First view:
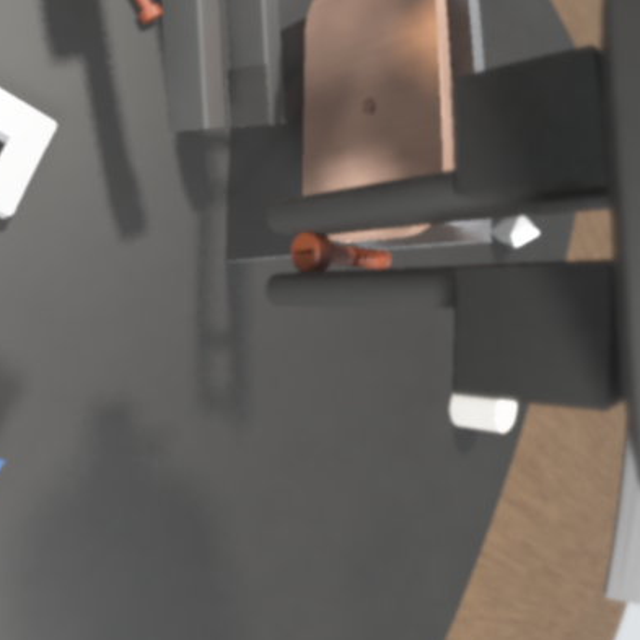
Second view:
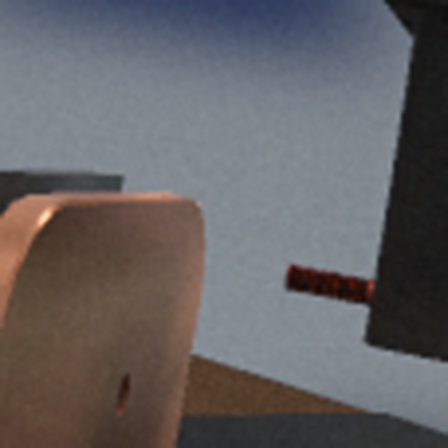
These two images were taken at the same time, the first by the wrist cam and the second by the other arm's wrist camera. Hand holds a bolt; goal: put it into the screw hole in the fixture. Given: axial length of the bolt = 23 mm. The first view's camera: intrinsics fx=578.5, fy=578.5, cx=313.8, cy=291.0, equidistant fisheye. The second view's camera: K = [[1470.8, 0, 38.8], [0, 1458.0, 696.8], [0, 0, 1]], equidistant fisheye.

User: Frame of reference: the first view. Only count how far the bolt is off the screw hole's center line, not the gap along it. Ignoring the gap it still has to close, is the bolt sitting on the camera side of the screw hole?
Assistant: Yes

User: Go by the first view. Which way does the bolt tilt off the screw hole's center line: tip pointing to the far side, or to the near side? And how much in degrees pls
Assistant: 1° to the far side

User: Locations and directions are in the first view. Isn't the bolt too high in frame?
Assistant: No
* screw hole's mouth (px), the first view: [368, 107]
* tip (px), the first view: [383, 259]
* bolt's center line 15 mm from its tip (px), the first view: [332, 254]
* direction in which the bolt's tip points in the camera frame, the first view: [0.73, 0.02, 0.68]
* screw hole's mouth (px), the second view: [123, 393]
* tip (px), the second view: [287, 277]
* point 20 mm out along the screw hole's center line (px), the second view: [298, 431]
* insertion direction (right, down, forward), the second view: [-0.94, -0.25, 0.25]
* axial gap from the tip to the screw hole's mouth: 10 mm
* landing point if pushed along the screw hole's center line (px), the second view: [217, 263]
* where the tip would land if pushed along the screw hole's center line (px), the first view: [412, 262]
